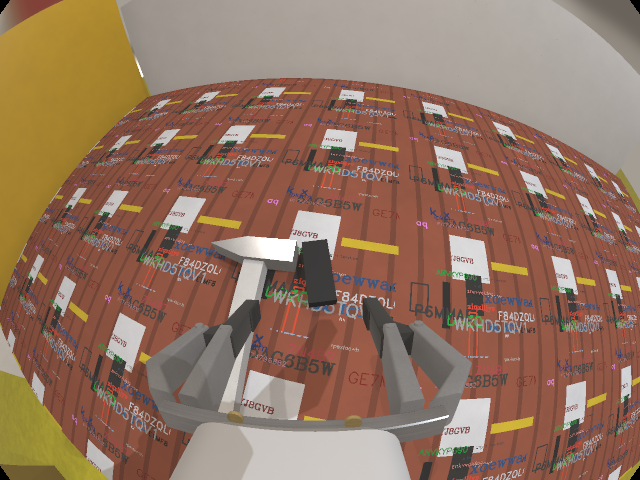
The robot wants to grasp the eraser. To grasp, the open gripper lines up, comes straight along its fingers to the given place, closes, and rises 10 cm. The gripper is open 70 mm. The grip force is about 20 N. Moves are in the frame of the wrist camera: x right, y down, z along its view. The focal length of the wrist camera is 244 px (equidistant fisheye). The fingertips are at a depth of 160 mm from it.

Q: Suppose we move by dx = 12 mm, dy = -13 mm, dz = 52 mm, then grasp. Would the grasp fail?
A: No.

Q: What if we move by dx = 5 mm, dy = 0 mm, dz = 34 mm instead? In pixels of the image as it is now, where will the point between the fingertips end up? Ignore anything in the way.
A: (318, 297)

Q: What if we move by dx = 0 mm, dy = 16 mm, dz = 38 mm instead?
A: (312, 314)
